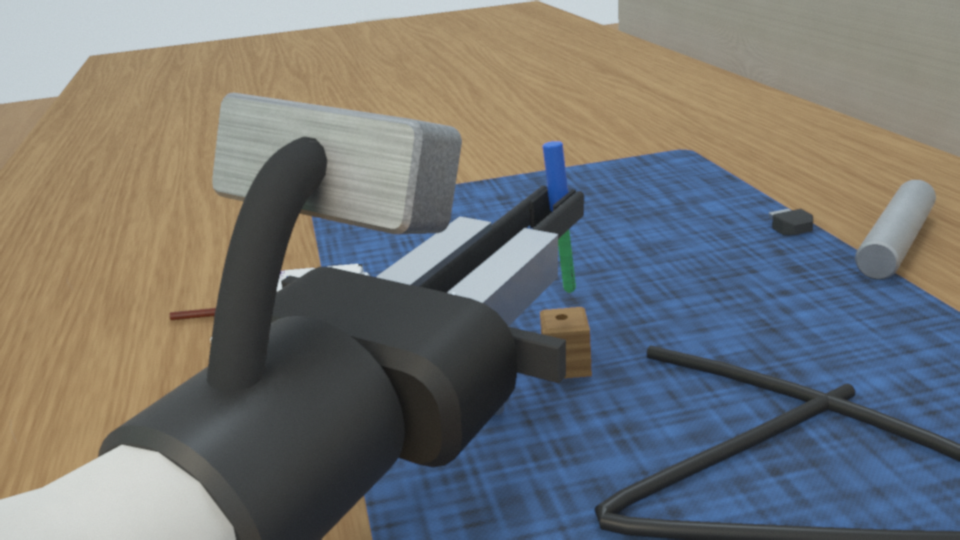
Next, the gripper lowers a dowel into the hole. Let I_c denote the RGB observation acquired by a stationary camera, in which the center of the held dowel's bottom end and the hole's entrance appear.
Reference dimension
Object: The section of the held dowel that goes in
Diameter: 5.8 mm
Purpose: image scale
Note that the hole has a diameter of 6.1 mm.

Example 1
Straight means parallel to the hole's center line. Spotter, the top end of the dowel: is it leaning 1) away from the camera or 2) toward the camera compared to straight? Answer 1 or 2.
1

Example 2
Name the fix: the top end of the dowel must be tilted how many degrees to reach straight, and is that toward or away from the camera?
2 degrees toward the camera

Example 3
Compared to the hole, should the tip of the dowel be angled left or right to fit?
Left.

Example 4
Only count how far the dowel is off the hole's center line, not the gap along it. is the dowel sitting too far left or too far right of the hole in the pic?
too far right

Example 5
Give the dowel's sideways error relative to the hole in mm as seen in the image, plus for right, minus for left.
+5 mm

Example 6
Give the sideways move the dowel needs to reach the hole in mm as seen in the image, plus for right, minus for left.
-5 mm
